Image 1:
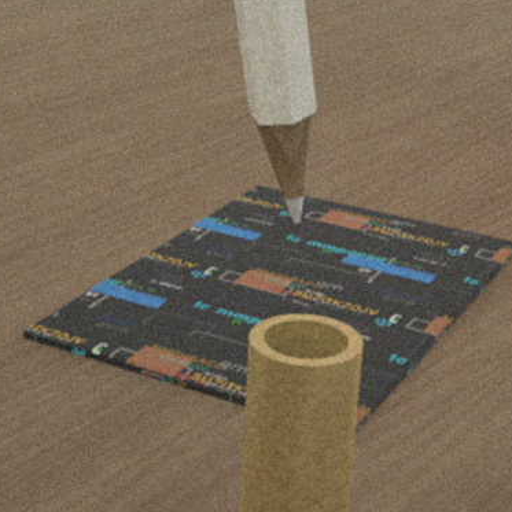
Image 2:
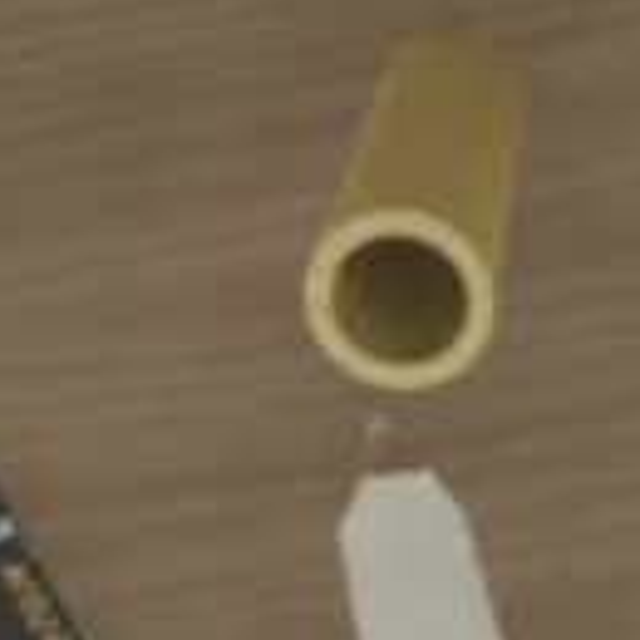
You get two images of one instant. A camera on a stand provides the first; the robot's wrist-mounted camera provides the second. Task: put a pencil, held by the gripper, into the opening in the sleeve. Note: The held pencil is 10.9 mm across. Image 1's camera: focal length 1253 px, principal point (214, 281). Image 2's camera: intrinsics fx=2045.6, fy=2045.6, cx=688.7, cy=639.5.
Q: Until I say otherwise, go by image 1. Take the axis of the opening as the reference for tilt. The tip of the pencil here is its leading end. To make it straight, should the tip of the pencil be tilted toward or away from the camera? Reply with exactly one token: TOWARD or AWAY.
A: TOWARD

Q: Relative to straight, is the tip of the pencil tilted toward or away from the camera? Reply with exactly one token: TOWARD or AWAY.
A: AWAY

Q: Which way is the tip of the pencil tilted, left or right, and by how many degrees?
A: Right, 10 degrees

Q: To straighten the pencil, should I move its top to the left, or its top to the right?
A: Top to the right

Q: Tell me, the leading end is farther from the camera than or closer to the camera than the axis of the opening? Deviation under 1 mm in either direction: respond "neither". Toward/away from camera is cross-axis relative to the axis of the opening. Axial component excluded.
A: farther

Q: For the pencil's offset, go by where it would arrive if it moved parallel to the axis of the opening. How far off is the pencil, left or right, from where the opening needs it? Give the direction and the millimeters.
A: 2.9 mm left

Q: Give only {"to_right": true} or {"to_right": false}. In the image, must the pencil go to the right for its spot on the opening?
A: {"to_right": true}

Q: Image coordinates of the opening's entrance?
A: (306, 339)

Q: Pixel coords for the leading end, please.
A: (296, 221)

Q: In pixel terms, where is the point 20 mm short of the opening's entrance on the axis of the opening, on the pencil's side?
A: (313, 229)

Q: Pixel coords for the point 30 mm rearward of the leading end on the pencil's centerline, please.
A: (275, 50)

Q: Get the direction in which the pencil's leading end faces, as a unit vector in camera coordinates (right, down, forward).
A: [0.14, 0.85, 0.51]

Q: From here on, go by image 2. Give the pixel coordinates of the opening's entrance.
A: (399, 301)

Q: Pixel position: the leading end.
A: (377, 421)

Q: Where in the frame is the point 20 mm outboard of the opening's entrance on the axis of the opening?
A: (378, 380)

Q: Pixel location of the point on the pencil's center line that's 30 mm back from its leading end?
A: (415, 580)

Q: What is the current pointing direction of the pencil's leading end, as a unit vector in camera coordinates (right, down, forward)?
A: [-0.23, -0.53, 0.82]

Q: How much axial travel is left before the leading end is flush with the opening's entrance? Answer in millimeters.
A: 20.0 mm

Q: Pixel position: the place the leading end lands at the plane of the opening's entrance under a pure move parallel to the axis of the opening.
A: (398, 340)

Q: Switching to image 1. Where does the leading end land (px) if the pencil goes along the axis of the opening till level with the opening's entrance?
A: (289, 329)
